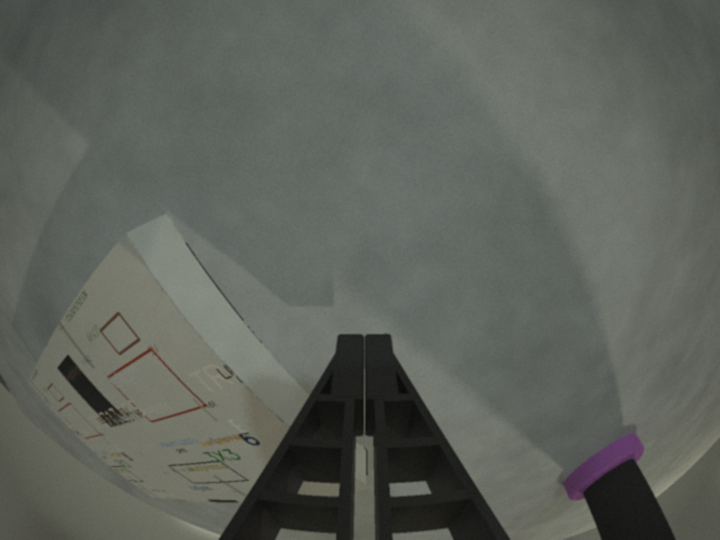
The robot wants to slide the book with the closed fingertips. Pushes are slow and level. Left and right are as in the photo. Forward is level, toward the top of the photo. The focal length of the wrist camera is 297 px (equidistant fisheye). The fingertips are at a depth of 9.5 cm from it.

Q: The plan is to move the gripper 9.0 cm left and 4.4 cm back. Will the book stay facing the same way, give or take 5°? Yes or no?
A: Yes

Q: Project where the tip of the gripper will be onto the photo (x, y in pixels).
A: (176, 409)

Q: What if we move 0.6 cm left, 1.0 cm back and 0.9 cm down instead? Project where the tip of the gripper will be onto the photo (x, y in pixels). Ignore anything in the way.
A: (347, 358)
